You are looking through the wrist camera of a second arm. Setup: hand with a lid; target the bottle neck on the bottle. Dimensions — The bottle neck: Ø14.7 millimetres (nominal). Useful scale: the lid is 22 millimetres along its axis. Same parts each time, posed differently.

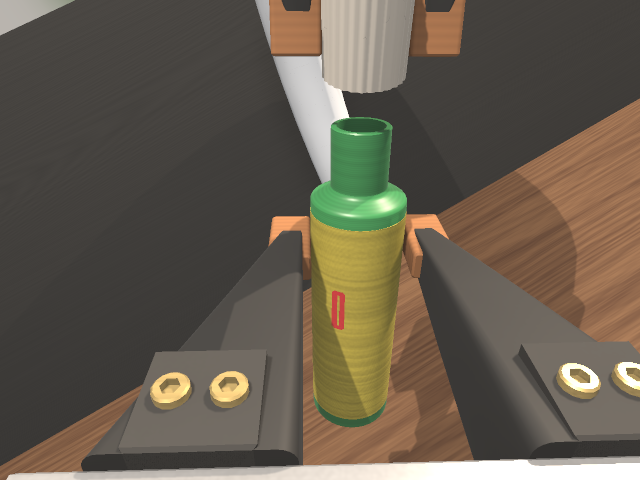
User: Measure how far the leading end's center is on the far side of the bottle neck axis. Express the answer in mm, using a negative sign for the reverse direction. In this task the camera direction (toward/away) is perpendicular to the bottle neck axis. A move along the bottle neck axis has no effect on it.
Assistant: 0.0

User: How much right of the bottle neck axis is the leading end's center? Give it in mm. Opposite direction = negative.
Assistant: 0.0

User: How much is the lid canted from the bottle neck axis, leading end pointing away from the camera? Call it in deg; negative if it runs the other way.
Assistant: 13
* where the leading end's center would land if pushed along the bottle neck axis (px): (361, 125)
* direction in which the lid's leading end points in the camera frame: [0.02, 0.72, 0.69]
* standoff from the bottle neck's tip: 11.6 mm

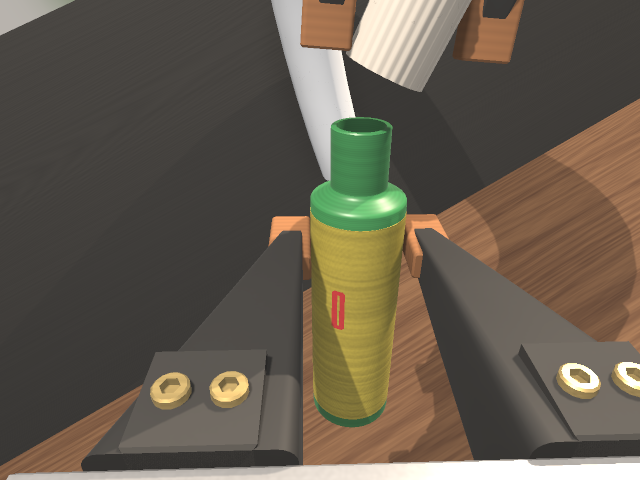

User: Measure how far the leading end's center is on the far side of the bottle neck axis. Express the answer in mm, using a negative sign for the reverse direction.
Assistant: -0.9

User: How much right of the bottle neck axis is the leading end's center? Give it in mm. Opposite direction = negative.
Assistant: 4.5

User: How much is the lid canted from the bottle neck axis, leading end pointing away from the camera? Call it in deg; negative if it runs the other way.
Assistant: -3
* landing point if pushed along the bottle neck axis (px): (380, 126)
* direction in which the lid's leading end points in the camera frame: [-0.41, 0.79, 0.46]
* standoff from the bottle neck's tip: 12.3 mm

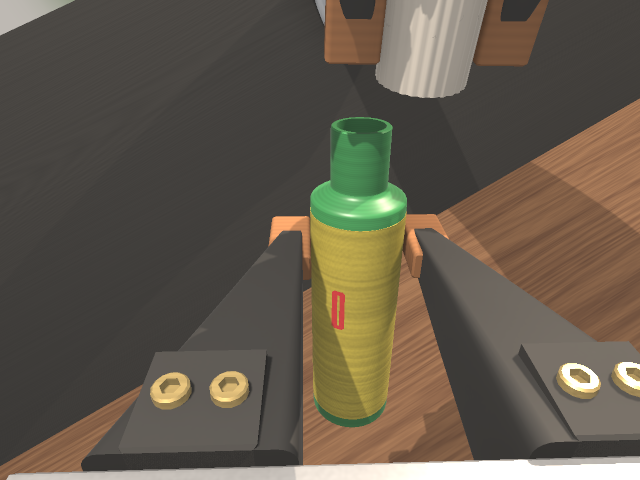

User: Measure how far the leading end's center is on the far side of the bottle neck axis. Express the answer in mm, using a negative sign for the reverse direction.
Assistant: -6.3

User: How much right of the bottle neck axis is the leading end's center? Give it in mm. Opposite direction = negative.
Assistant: 12.2

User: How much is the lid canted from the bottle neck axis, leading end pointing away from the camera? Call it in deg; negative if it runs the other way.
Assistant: 12
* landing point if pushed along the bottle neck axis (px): (414, 135)
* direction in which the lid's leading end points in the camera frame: [-0.02, 0.74, 0.67]
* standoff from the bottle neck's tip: 12.1 mm

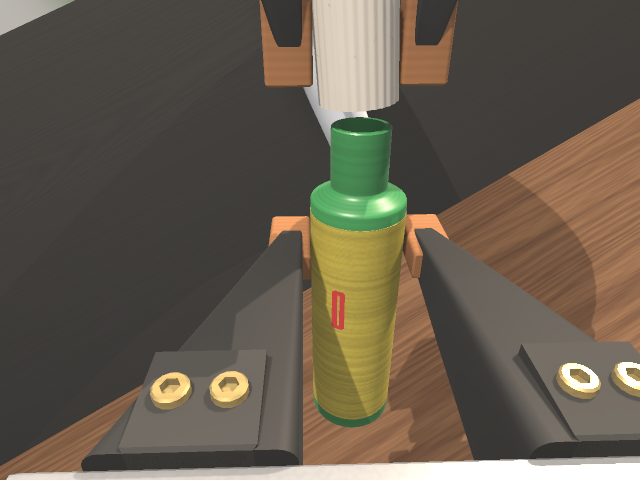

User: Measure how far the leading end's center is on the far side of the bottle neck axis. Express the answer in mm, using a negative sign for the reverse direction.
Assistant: 1.8

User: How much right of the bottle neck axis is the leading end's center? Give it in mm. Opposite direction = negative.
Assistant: -1.0

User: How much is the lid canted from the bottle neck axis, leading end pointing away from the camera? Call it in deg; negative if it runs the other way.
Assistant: 1
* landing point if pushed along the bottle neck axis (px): (357, 122)
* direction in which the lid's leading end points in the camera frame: [0.08, 0.86, 0.51]
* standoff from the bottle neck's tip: 5.2 mm

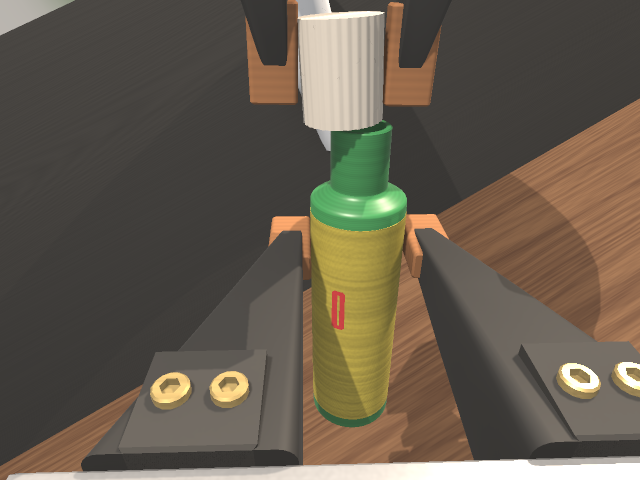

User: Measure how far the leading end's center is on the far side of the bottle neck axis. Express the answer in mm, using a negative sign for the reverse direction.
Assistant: 0.5

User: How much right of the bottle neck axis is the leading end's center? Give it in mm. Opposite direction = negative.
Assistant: -4.5

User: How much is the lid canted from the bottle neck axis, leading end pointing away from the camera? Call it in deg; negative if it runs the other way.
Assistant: 0
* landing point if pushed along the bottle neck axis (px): (342, 124)
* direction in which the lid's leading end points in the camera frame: [0.05, 0.86, 0.50]
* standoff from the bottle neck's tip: 1.2 mm
